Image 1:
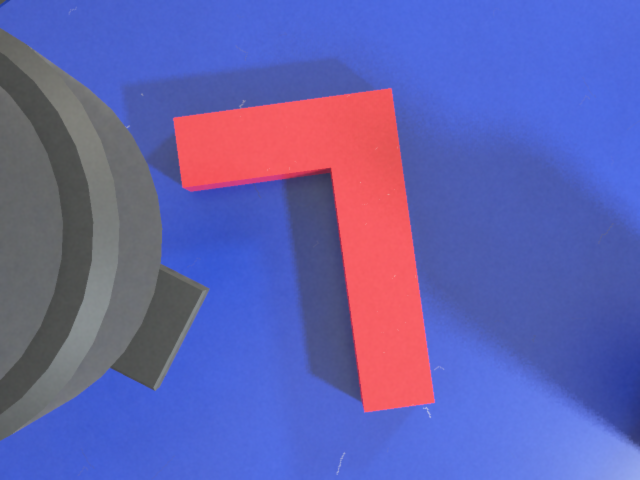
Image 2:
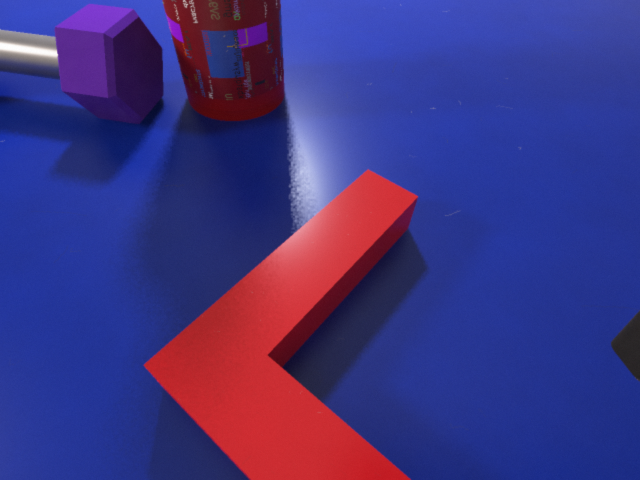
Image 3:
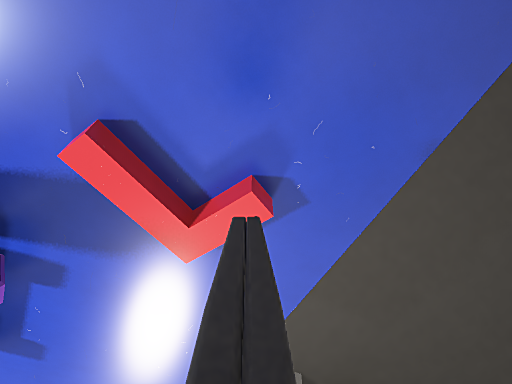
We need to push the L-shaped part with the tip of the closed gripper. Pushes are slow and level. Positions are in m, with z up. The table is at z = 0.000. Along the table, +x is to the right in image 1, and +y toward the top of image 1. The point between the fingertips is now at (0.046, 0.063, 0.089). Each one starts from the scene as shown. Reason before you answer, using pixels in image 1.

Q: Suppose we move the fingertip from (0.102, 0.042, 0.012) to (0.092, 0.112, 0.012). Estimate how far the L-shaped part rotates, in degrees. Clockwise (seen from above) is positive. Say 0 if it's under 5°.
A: Center of mass: (337, 216)
Path: (298, 295) to (275, 126)
Looking along the push, its line passes 0.020 m left of the center of mass.
Pushing on the left turns it clockwise.
Answer: 15

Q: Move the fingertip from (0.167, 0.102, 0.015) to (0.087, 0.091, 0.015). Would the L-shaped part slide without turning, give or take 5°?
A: Center of mass: (337, 216)
Path: (457, 149) to (261, 175)
Looking along the push, its line passes 0.021 m right of the center of mass.
Pushing on the right turns it counterclockwise.
Answer: No

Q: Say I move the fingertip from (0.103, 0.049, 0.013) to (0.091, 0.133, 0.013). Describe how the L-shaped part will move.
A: Center of mass: (337, 216)
Path: (300, 279) to (272, 73)
Looking along the push, its line passes 0.018 m left of the center of mass.
Pushing on the left turns it clockwise.
Answer: It slides, and turns clockwise by about 20° (seen from above).

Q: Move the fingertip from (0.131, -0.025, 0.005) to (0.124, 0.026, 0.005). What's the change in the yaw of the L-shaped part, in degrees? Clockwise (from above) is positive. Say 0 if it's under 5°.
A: Center of mass: (337, 216)
Path: (369, 456) to (352, 334)
The line of the push goes through the center of mass.
That leaves almost no lever to turn it.
Answer: 0

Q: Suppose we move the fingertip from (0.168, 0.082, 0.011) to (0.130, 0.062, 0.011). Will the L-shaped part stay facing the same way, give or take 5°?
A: Center of mass: (337, 216)
Path: (459, 200) to (367, 246)
Looking along the push, its line passes 0.017 m left of the center of mass.
Pushing on the left turns it clockwise.
Answer: No

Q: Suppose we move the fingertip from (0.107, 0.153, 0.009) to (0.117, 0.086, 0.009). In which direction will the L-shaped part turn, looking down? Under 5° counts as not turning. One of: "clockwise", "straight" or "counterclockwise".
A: Center of mass: (337, 216)
Path: (312, 28) to (334, 190)
The line of the push goes through the center of mass.
That leaves almost no lever to turn it.
Answer: straight
